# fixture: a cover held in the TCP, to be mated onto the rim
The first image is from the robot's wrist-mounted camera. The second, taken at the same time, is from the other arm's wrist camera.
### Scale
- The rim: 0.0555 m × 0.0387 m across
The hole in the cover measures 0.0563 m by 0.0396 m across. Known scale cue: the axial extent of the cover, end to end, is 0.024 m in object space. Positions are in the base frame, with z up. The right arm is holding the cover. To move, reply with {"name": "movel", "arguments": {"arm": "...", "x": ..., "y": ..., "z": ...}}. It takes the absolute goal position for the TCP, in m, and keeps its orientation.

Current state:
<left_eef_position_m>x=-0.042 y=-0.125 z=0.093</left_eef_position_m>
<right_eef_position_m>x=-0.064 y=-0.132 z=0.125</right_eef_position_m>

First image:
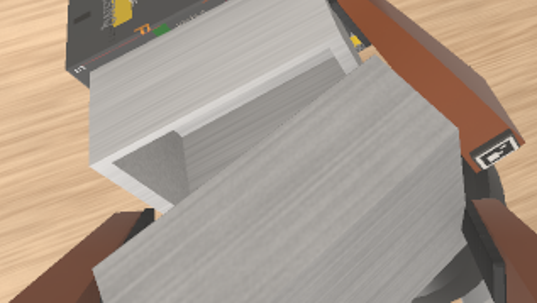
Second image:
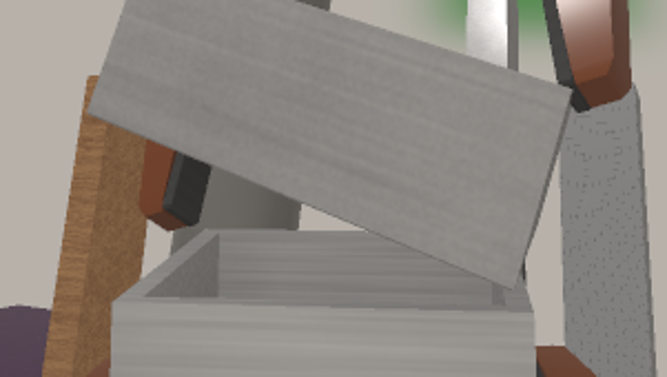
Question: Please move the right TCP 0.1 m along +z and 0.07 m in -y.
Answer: {"name": "movel", "arguments": {"arm": "right", "x": -0.064, "y": -0.202, "z": 0.225}}
